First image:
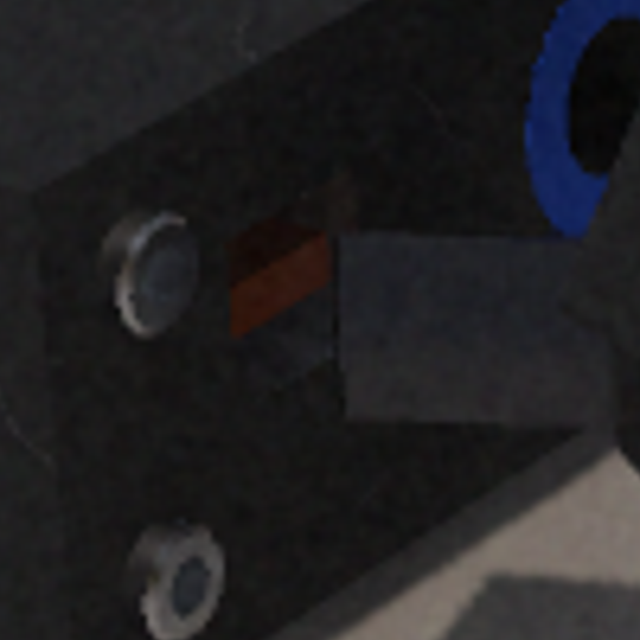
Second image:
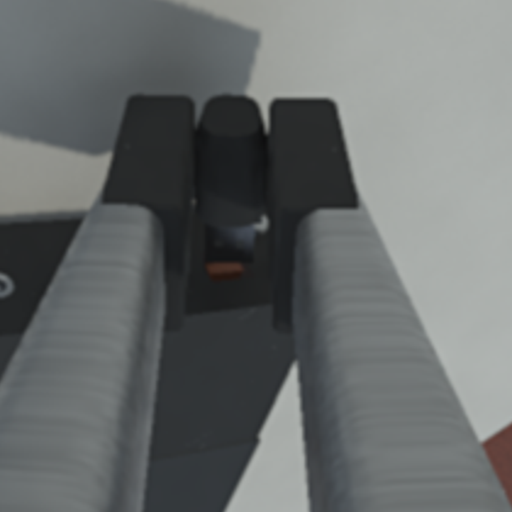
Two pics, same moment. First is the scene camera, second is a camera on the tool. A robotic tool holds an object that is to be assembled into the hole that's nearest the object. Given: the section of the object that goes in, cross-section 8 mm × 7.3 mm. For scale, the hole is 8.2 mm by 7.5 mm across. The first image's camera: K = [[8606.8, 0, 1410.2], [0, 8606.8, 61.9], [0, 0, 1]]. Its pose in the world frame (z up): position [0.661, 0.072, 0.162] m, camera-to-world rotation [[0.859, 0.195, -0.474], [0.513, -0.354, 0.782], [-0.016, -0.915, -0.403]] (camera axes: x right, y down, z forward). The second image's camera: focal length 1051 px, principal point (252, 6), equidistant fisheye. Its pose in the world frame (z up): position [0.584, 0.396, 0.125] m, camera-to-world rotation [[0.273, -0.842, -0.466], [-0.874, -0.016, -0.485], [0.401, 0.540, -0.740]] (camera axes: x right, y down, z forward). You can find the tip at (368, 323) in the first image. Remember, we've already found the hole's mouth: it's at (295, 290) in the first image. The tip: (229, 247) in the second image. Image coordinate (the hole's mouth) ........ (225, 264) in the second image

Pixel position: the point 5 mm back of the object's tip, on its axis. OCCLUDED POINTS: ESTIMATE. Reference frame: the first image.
(487, 327)

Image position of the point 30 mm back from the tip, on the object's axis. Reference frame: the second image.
(231, 125)

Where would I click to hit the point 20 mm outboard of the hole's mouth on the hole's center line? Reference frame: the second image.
(257, 177)

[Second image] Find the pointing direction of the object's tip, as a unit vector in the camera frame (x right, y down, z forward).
[-0.03, 0.77, 0.63]

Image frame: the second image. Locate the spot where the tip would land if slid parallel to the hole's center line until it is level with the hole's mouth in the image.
(224, 261)

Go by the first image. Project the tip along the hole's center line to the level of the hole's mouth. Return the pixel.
(296, 304)

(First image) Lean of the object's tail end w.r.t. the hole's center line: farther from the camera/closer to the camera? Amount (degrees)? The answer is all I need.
farther, 13°

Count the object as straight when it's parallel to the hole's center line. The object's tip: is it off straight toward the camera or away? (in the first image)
Toward, by 13°.

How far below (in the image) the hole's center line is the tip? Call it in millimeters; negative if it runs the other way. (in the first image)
0.5

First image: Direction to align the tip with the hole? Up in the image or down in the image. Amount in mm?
up, 0.5 mm

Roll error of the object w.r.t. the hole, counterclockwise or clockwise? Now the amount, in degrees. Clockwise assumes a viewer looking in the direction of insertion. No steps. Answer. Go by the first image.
clockwise, 23°

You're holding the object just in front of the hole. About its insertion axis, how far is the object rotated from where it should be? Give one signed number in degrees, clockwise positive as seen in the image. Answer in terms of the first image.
+23°

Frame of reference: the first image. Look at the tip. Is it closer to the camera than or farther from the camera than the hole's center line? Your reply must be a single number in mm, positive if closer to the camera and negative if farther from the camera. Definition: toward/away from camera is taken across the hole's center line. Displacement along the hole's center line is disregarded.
-0.3

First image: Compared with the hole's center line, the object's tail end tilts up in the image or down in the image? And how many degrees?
up, 12°
